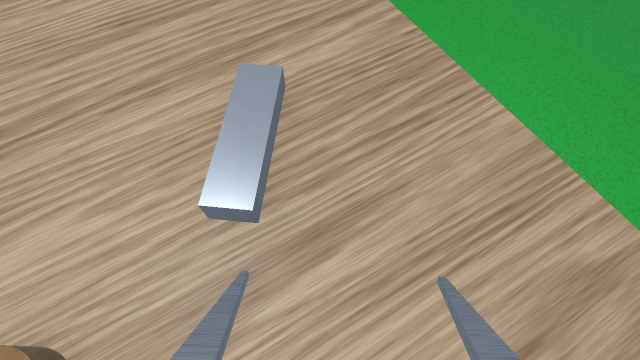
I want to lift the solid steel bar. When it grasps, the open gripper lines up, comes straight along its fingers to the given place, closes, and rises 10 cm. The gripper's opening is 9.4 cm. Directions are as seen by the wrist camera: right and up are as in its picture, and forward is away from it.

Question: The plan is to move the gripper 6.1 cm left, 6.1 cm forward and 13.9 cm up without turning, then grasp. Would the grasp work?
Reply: No.

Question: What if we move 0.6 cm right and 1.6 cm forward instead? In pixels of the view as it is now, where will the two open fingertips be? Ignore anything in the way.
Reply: [265, 265] and [438, 270]
